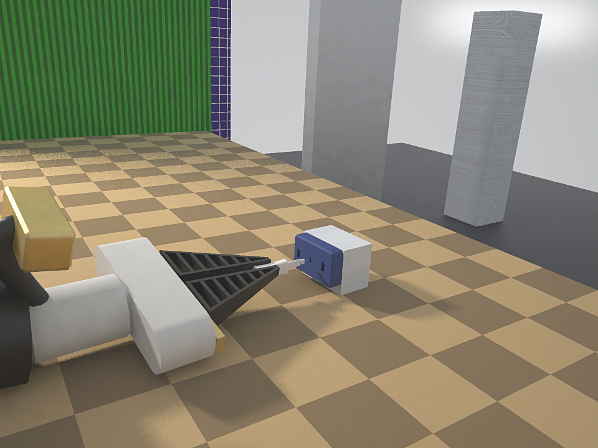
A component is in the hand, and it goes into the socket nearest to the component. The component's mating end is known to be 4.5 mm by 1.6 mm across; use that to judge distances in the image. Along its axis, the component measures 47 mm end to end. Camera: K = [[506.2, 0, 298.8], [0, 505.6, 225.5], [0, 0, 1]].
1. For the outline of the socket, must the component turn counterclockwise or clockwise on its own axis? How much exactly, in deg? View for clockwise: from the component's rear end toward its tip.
Hard to tell from this view: somewhere between 16.0° clockwise and 58.0° counterclockwise. A closer look or another angle would help.

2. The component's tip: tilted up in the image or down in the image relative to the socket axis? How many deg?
Up, 0.1°
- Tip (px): (304, 261)
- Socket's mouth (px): (310, 259)
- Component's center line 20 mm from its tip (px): (284, 266)
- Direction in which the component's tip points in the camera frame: [0.80, -0.17, 0.57]
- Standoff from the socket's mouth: 6.5 mm
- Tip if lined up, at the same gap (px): (304, 261)
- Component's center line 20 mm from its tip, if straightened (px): (284, 266)
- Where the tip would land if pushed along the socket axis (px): (310, 259)
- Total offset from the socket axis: 0.2 mm
